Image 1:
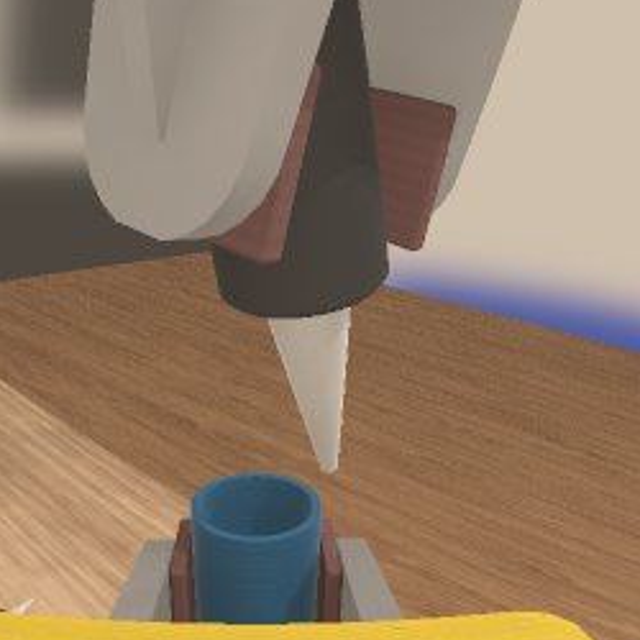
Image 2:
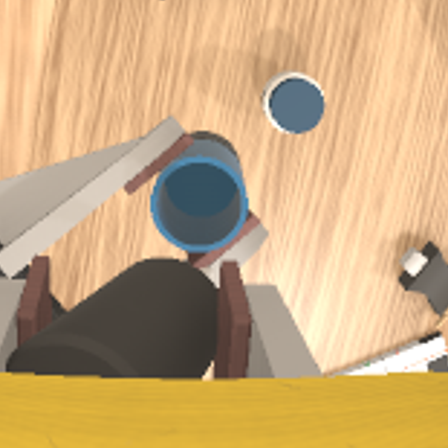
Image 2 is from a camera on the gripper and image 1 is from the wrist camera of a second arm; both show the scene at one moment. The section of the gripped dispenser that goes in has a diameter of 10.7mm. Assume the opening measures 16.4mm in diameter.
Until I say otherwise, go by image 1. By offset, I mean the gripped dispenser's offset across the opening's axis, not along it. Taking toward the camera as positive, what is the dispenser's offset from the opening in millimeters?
5 mm

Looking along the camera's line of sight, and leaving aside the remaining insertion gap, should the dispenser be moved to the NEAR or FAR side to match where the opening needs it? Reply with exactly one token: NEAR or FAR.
FAR

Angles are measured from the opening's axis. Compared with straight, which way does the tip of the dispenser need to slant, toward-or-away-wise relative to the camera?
Toward the camera

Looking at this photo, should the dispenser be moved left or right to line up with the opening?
It should be moved left.

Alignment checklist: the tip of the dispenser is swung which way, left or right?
right

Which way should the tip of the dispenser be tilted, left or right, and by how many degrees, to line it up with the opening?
Left, 9 degrees
